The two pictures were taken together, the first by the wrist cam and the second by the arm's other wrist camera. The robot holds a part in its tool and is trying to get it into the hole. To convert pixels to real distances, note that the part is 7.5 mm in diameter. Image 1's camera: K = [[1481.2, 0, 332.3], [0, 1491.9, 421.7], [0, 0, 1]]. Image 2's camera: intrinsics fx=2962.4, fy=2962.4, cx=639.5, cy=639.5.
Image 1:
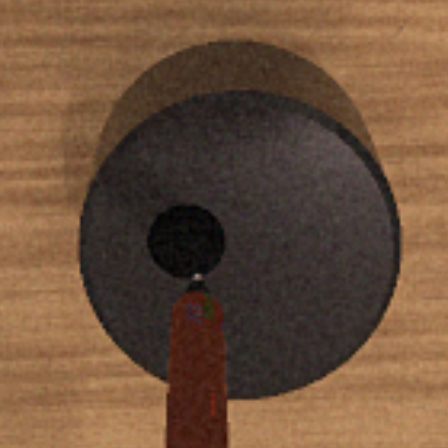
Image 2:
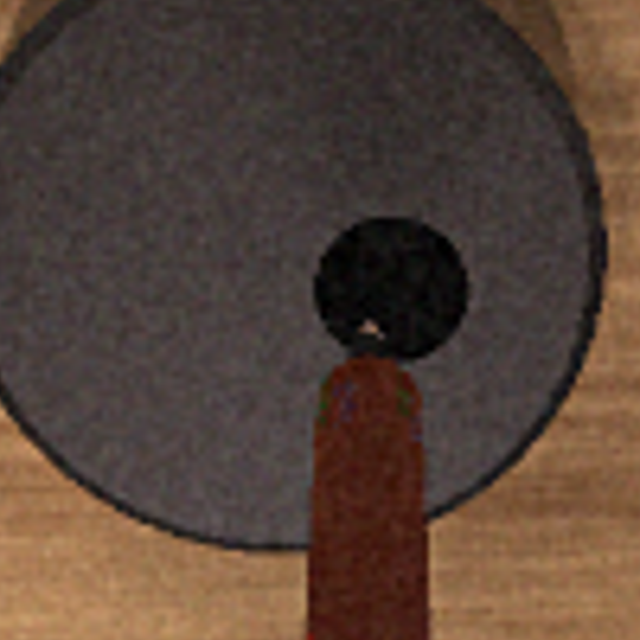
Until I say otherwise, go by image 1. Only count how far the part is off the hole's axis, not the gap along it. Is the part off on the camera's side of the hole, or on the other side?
the other side
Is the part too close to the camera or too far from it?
Too far
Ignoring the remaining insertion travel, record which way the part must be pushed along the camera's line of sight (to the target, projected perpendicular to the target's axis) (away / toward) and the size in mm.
Toward, 1 mm
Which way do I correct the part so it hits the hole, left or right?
left
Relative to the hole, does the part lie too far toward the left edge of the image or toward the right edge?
It lies too far toward the right edge.
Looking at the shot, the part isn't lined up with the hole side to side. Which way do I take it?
Left
